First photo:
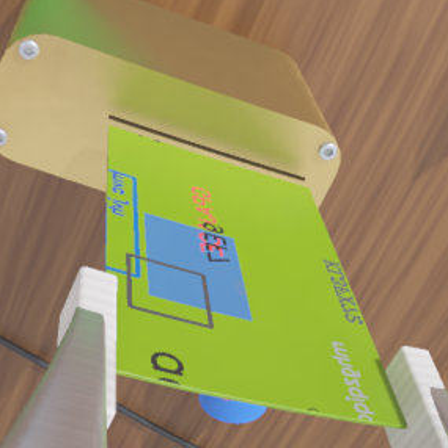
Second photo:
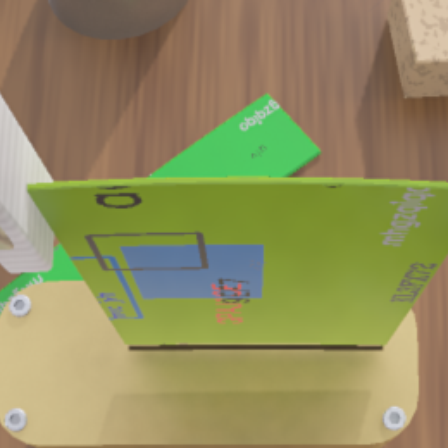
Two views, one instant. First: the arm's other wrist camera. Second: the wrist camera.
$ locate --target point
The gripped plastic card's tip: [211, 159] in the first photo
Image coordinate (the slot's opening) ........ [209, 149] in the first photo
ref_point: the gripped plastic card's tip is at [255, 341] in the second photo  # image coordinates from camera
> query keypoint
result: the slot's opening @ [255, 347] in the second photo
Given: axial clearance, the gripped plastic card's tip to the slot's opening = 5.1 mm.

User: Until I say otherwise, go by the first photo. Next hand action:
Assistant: It's lined up and straight, so slide it straight in.
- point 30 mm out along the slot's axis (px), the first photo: [222, 211]
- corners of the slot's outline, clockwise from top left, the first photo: [113, 115], [302, 176], [300, 180], [112, 119]
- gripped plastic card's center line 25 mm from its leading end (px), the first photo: [222, 211]
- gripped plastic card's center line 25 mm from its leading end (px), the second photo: [256, 311]
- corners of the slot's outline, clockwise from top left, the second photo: [133, 345], [378, 345], [378, 350], [133, 350]
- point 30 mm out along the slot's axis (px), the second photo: [255, 311]
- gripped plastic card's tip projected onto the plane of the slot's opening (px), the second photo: [255, 347]
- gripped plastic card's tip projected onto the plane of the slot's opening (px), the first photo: [209, 149]
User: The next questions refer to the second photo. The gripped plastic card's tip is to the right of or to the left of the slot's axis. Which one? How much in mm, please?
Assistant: 0.0 mm
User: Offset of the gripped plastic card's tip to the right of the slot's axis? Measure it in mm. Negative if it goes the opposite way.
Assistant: 0.0
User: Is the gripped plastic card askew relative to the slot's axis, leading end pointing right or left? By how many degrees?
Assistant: 0°
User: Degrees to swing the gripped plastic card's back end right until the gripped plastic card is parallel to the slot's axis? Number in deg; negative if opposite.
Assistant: 0
